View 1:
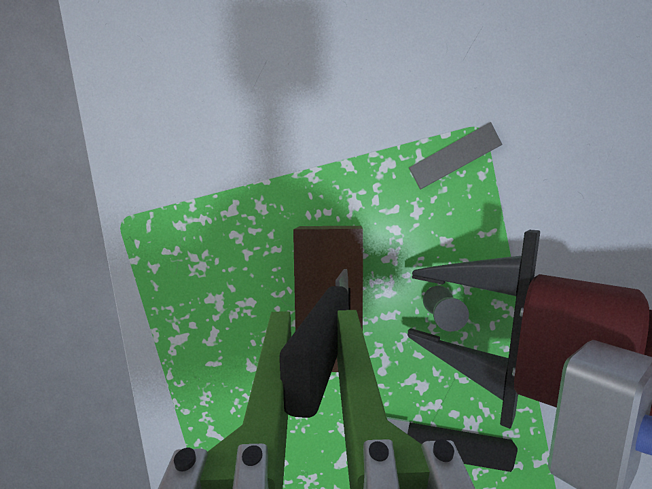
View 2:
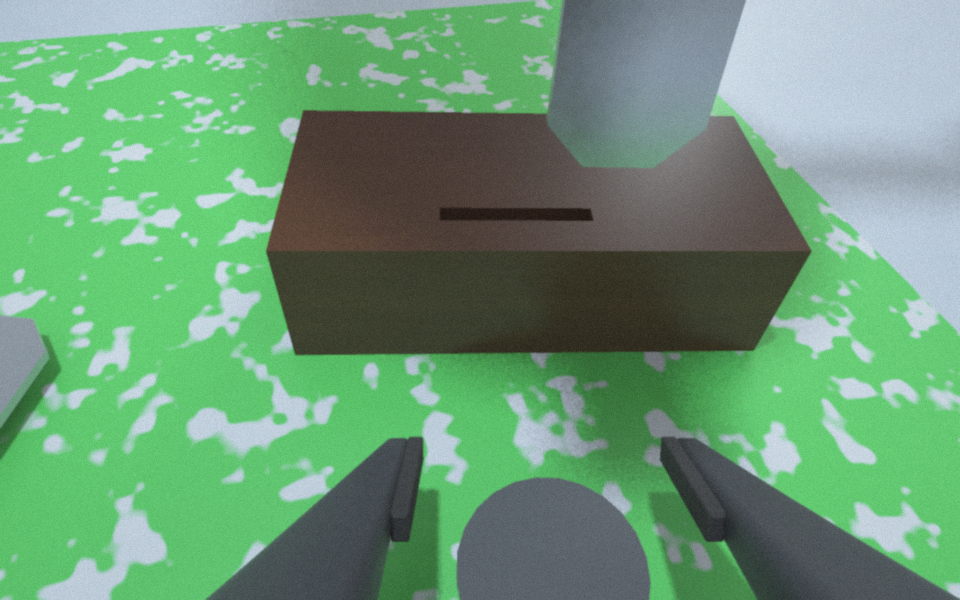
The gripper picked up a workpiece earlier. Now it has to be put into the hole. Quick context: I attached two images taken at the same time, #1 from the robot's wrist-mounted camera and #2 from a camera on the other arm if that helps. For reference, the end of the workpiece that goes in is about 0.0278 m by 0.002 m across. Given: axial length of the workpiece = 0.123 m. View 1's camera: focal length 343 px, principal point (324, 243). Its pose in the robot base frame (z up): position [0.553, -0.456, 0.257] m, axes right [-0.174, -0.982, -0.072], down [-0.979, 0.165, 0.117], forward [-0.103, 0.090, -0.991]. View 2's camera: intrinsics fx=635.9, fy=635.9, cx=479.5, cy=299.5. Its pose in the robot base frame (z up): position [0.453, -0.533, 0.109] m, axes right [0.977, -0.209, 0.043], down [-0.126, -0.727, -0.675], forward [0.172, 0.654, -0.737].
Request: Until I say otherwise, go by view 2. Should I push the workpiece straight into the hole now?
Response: No. Swing the workpiece's back end 6.5 degrees to the near side, pivoting on its tip. Shift the workpiece 16.9 mm left and 4.1 mm to the near side. Then slide it straight in.
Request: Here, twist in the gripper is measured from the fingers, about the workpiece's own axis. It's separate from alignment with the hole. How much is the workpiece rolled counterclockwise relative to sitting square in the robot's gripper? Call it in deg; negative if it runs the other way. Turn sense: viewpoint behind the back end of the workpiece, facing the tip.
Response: 1.0
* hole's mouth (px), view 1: (347, 309)
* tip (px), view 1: (347, 288)
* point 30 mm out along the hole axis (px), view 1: (347, 324)
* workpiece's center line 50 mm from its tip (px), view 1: (335, 310)
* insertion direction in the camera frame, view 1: [0.07, -0.12, 0.99]
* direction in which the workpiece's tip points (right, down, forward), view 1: [0.18, -0.10, 0.98]
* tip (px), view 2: (617, 166)
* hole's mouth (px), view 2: (516, 214)
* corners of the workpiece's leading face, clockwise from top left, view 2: (581, 164), (651, 165), (653, 168), (582, 166)
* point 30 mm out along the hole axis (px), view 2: (532, 66)
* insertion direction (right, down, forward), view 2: [-0.04, 0.68, 0.74]
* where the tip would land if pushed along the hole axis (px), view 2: (605, 214)
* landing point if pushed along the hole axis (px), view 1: (347, 284)
